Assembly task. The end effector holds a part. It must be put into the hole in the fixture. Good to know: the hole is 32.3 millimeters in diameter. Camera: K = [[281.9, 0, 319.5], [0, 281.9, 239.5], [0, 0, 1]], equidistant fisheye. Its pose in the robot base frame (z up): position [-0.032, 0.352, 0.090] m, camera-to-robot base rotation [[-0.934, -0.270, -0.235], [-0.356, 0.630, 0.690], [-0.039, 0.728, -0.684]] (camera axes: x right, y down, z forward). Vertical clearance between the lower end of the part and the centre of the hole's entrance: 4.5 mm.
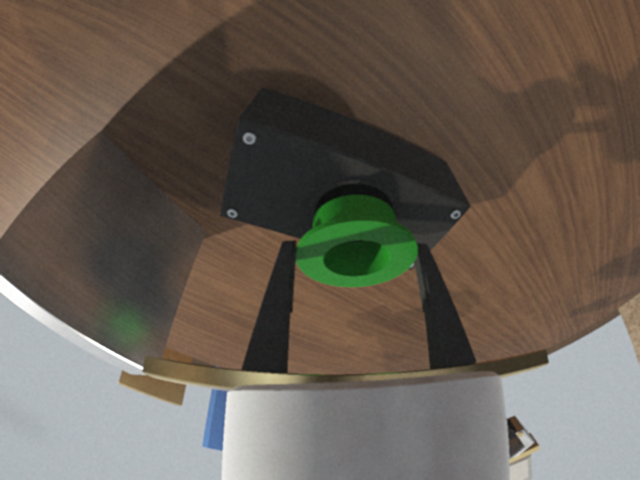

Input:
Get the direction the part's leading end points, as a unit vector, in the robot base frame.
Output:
[0.07, -0.11, -0.99]
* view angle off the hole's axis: 42 deg
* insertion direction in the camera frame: [0.04, -0.73, 0.68]
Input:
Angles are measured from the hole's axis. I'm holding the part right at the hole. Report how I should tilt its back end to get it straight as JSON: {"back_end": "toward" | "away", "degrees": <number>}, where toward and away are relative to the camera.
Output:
{"back_end": "toward", "degrees": 7}
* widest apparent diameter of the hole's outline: 80 px
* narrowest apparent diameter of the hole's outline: 60 px
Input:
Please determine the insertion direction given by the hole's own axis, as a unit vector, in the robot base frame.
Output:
[0.00, 0.00, -1.00]
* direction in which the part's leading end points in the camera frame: [0.01, -0.81, 0.59]
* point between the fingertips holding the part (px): (356, 245)
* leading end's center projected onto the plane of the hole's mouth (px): (353, 216)
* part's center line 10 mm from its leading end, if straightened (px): (355, 243)
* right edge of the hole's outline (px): (394, 213)
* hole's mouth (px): (354, 216)
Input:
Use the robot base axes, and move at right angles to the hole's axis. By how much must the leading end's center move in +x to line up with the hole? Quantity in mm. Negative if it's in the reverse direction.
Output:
-0.1
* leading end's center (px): (354, 224)
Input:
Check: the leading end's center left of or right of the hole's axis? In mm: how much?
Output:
0.1 mm left
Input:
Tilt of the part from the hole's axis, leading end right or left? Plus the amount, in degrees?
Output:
1 deg left
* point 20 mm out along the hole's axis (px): (356, 255)
